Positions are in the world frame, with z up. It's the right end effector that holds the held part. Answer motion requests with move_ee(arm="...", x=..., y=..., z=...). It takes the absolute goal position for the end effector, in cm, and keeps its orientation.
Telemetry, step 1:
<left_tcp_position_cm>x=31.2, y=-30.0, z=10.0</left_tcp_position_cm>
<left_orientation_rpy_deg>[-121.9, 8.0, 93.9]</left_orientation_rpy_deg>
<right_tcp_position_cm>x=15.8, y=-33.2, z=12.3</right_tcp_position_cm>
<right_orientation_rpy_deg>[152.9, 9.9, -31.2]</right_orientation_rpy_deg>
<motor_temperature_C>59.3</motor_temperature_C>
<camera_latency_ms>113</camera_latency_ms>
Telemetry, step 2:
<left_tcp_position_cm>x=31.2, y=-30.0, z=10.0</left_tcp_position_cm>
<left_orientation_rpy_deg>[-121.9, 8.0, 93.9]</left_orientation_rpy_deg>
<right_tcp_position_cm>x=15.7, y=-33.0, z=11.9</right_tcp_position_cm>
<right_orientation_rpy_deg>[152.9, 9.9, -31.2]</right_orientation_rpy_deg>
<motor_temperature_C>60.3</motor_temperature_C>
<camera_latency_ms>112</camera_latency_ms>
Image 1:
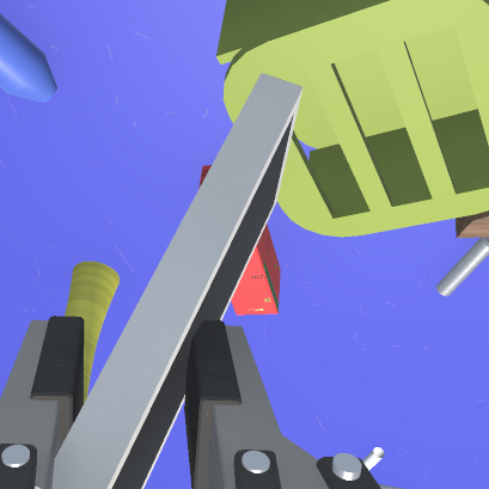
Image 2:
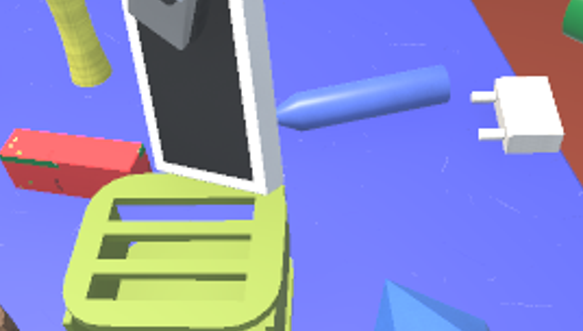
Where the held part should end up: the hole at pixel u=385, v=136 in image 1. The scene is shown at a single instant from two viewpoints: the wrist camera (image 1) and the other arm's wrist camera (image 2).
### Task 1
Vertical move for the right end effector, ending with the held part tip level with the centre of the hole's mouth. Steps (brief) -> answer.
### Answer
Now at x=15.7, y=-33.0, z=11.9
Move by x=0.0, y=0.0, z=-0.8
x: 15.7 + 0.0 = 15.7
y: -33.0 + 0.0 = -33.0
z: 11.9 - 0.8 = 11.1
Answer: move_ee(arm="right", x=15.7, y=-33.0, z=11.1)

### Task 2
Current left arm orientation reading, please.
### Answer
[-121.9, 8.0, 93.9]
